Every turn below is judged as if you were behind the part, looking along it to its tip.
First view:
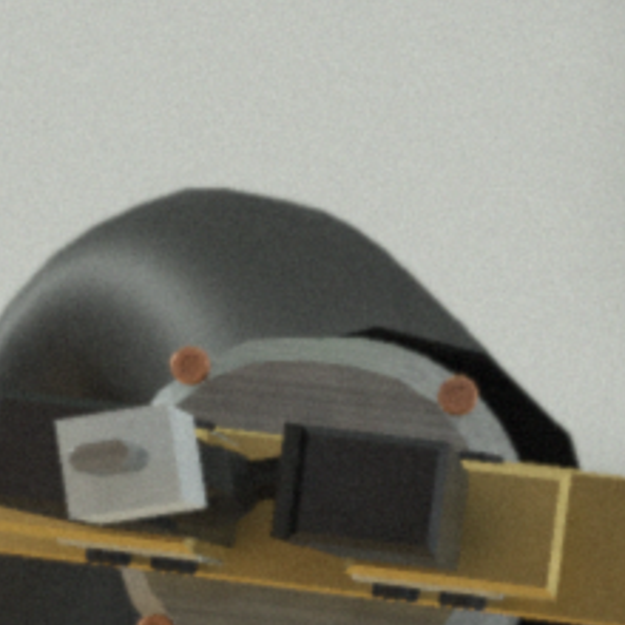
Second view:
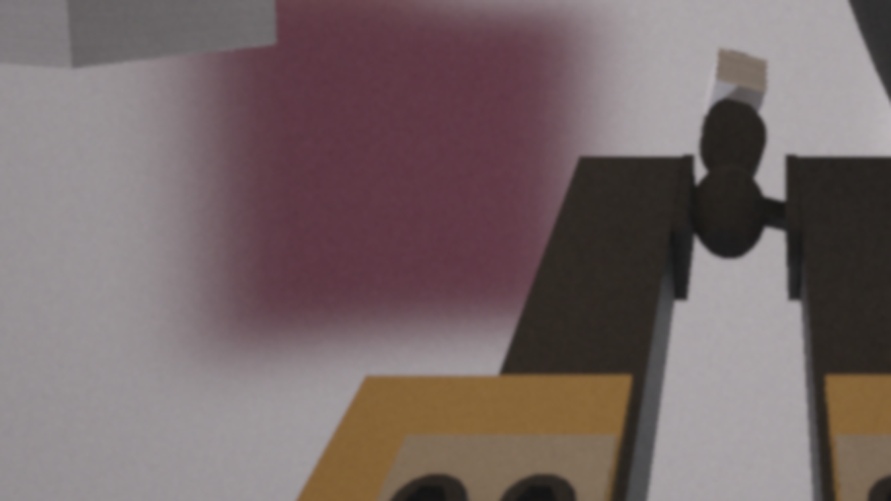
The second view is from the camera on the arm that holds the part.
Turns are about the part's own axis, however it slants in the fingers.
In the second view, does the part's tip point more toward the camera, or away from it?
Away
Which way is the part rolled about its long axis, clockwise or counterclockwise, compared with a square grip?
Clockwise
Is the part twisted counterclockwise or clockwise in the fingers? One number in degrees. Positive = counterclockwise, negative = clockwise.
-16
